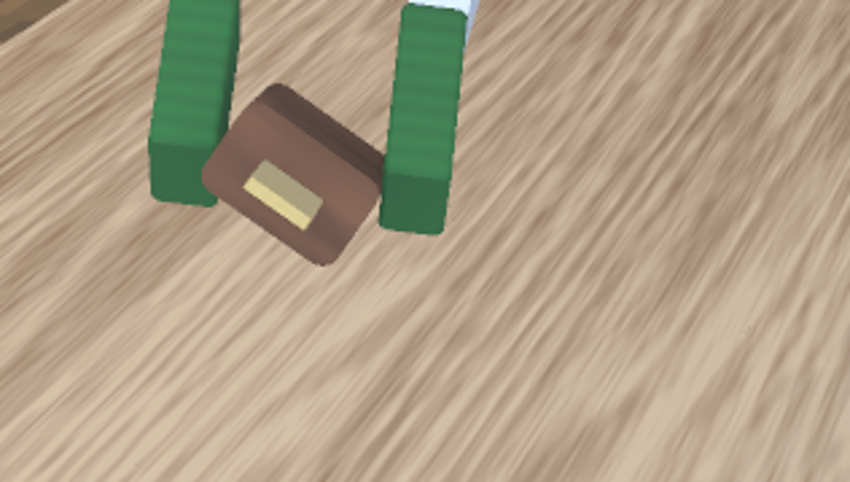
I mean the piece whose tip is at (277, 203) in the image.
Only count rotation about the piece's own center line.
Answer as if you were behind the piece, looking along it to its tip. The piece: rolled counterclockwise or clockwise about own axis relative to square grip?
Counterclockwise
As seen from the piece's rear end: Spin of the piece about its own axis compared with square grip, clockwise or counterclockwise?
Counterclockwise
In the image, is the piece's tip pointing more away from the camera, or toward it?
Toward
